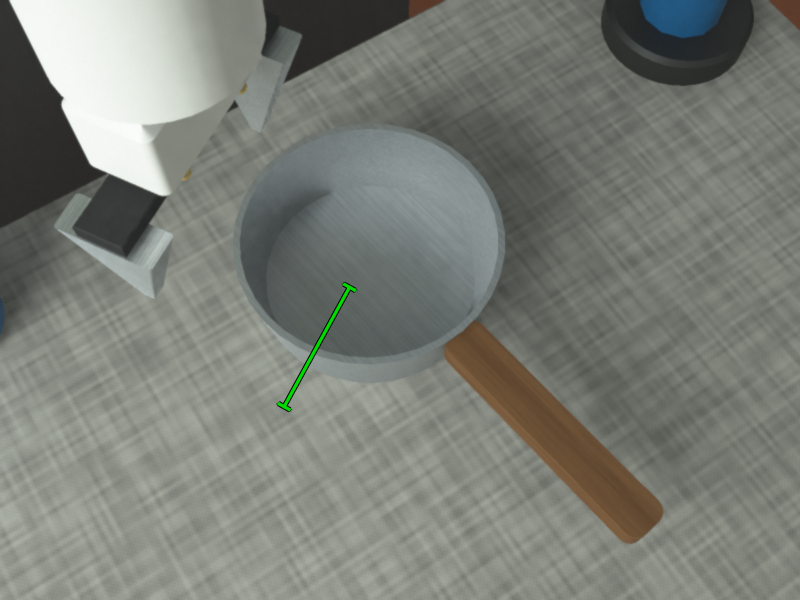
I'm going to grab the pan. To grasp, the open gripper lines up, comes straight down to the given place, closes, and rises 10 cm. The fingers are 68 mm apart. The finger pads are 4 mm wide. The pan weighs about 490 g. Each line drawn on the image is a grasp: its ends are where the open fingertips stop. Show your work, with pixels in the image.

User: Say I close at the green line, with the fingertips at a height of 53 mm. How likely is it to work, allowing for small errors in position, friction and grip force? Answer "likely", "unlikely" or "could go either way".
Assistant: Open fingertips: [284, 406] and [349, 287]
Way in: clear.
Between the pads: nothing. They close 5 mm short of it.
Answer: unlikely
